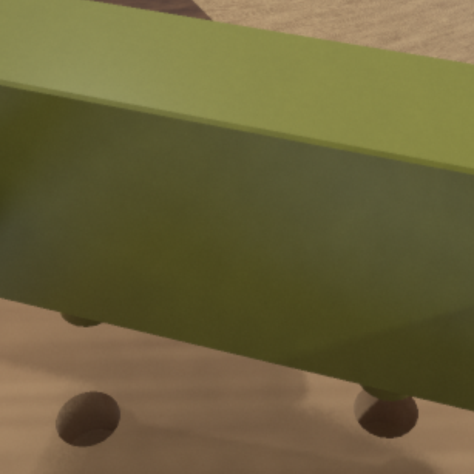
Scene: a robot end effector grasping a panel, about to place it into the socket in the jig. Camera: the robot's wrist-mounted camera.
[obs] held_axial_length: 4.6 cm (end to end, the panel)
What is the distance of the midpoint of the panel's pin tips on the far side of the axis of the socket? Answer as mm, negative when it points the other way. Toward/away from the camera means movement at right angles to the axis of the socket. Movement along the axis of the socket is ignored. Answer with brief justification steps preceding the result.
Leading end at x=233, y=338, socket at x=236, y=414
Gap along the axis ≈ 12.5 mm
Pushed straight in, it lands at x=236, y=397
Its miss has a component of 16.5 px farther from the camera
Scale that way ≈ 6.01 px/mm
Offset = 16.5 / 6.01 = 2.7 mm
=> 2.7
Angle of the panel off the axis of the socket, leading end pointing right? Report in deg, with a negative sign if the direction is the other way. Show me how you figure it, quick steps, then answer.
Leading end at x=233, y=338
30 mm back along its center line: x=234, y=178
If it were straight, that would be at x=223, y=164
The difference has a component of 10.2 px right
At about 8.57 px/mm, that's 10.2 / 8.57 = 1.2 mm
Its back end leans asin(1.2 / 30) = 2° that way, so its leading end points left
=> -2
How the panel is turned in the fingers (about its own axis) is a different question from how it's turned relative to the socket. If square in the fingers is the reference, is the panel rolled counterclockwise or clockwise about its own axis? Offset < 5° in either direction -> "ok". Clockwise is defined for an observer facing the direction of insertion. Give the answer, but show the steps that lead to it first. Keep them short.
Across its leading end, its midline runs from x=62, y=297 to x=418, y=381
Square in the fingers, that would run from x=47, y=337 to x=417, y=338
So it's rolled about 16° clockwise
=> clockwise
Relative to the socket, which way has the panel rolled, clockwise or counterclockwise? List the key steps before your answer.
Across its leading end, its midline runs from x=62, y=297 to x=418, y=381
Matched to the socket, that would run from x=47, y=338 to x=417, y=338
So it's rolled about 16° clockwise
=> clockwise
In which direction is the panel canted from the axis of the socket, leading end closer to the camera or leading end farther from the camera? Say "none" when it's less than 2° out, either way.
farther
